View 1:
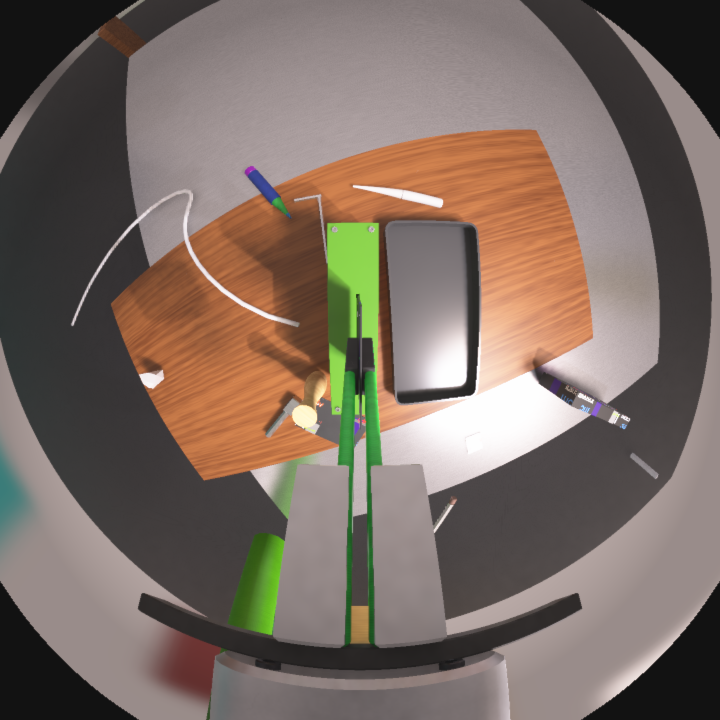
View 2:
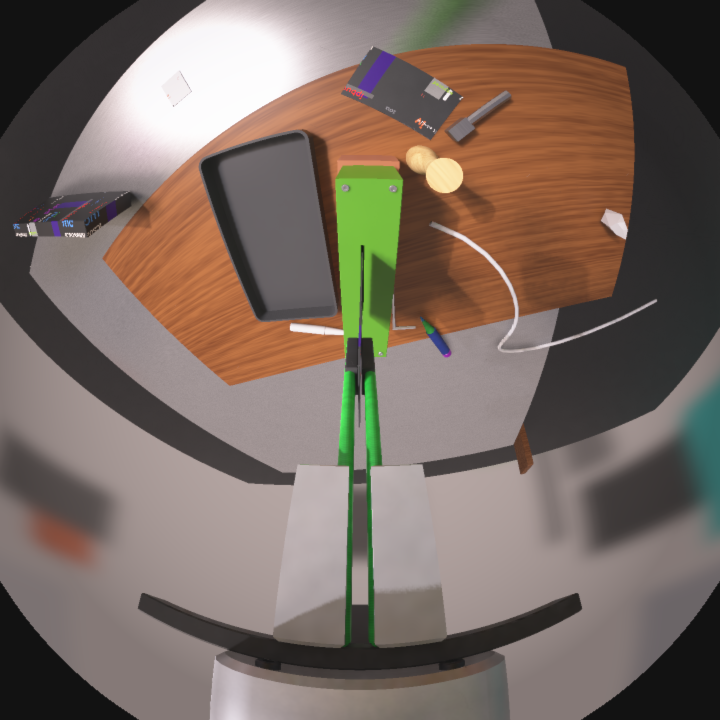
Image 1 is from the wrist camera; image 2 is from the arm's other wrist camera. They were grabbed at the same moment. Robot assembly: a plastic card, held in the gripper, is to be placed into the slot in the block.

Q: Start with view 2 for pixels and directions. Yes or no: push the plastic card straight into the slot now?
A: Yes. It's lined up and straight, so slide it straight in.
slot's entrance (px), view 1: (357, 330)
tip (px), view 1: (358, 333)
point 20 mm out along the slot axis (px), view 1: (358, 335)
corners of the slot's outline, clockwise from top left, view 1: (356, 294), (359, 294), (359, 365), (356, 365)
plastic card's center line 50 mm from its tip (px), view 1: (359, 350)
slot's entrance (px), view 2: (362, 281)
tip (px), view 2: (361, 287)
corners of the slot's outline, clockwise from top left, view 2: (360, 245), (364, 245), (363, 311), (360, 311)
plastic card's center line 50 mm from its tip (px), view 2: (360, 343)
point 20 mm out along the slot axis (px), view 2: (362, 298)
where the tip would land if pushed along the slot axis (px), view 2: (362, 280)
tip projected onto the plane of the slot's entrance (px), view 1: (358, 330)
